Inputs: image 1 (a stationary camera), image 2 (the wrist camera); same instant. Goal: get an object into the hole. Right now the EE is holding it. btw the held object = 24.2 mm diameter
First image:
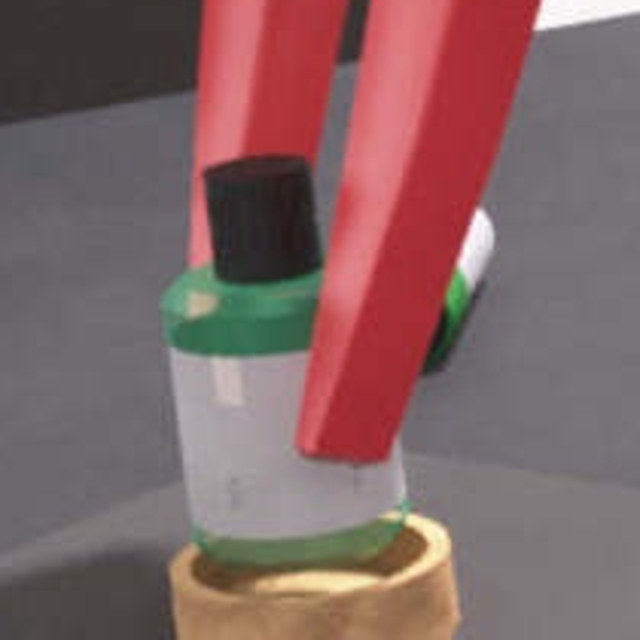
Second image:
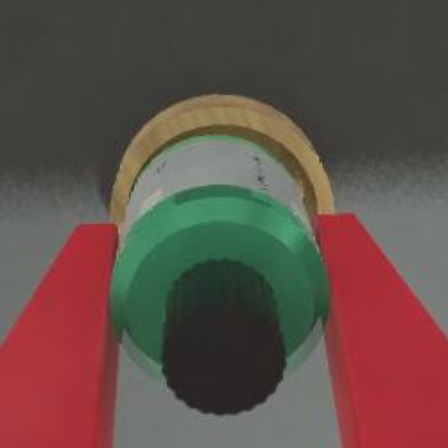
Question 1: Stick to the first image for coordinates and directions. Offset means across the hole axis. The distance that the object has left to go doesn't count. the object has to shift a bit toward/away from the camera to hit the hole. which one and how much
away, 1.3 mm

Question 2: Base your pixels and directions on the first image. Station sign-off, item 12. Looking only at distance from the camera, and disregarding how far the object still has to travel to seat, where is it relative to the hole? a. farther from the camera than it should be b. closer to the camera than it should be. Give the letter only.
b

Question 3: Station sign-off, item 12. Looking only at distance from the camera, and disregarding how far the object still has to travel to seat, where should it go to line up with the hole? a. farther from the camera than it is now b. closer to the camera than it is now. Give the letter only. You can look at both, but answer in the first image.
a
